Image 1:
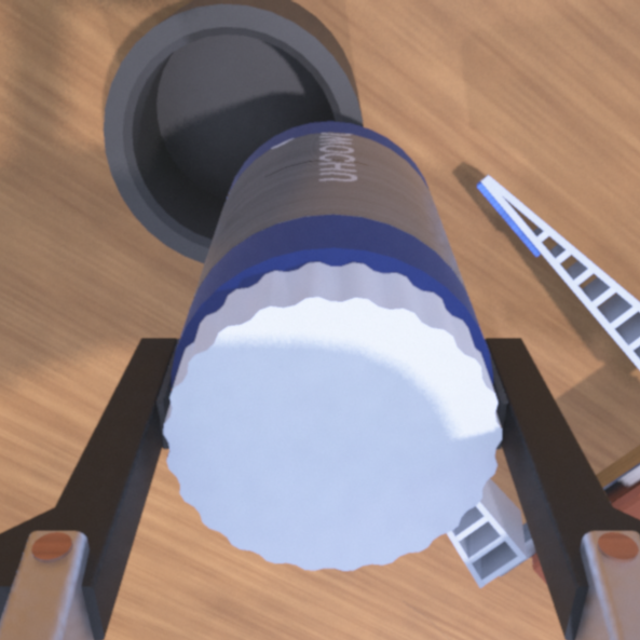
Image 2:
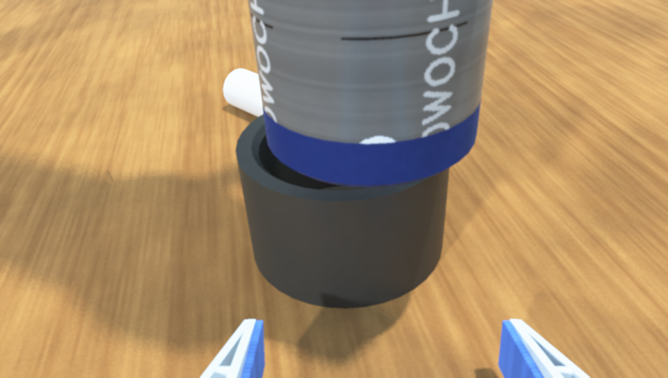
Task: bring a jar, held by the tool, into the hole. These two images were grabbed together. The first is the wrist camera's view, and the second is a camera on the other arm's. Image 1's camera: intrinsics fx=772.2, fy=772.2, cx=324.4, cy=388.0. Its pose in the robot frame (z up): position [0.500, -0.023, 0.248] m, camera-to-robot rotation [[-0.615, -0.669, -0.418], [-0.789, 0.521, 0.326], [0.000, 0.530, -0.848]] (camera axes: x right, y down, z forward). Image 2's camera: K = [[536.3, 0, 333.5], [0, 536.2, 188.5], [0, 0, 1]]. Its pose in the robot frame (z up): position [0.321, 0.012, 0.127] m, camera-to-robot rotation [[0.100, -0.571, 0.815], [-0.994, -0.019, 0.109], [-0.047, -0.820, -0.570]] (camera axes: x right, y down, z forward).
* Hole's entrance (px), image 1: (234, 148)
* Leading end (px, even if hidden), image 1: (329, 227)
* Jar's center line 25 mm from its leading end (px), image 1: (330, 266)
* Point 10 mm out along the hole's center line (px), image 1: (231, 159)
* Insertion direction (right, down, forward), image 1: [0.00, -0.53, 0.85]
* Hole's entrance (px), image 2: (342, 138)
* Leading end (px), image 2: (370, 133)
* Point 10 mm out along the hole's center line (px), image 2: (341, 110)
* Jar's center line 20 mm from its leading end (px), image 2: (369, 59)
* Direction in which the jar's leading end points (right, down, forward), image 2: [0.05, 0.82, 0.57]
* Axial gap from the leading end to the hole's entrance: 17.0 mm
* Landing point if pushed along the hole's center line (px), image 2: (370, 187)
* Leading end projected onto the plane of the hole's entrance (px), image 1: (329, 205)
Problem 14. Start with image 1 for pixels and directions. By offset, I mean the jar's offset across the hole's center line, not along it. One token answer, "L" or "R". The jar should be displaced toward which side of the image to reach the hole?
L
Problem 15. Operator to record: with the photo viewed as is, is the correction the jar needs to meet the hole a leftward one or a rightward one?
Leftward
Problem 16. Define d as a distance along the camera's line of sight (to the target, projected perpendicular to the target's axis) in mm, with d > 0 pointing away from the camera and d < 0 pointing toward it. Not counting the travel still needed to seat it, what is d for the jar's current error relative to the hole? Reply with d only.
10.7
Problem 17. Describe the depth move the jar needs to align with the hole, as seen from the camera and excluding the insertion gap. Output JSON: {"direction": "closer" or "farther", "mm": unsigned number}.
{"direction": "closer", "mm": 10.7}
